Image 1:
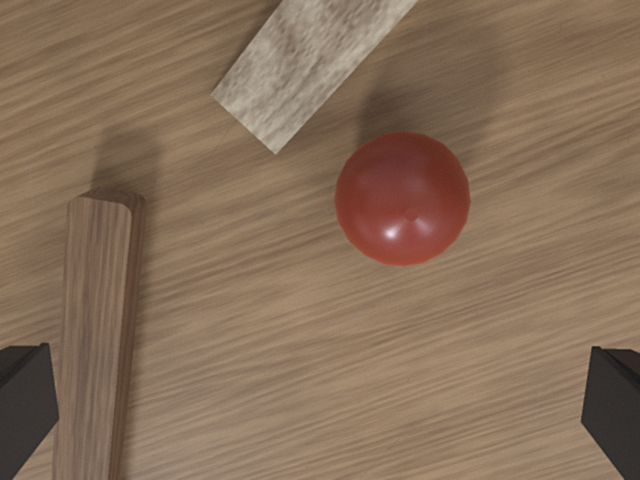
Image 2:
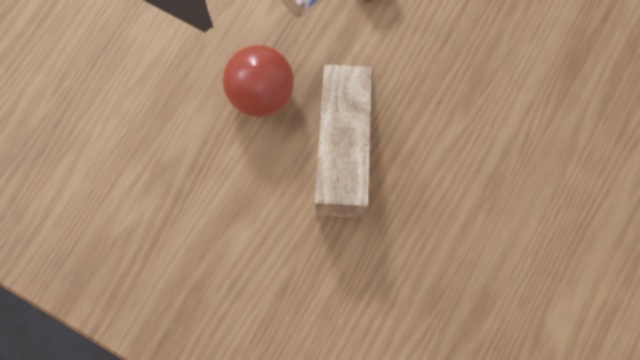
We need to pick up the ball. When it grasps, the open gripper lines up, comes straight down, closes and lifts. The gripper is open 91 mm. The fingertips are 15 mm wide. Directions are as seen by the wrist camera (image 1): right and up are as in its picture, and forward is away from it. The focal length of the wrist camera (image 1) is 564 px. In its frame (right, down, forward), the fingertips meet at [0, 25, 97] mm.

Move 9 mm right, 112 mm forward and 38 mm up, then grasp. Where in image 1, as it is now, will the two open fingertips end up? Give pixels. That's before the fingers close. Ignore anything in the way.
[221, 203] and [467, 204]

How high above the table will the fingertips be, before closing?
14 mm

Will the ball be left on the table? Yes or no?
No
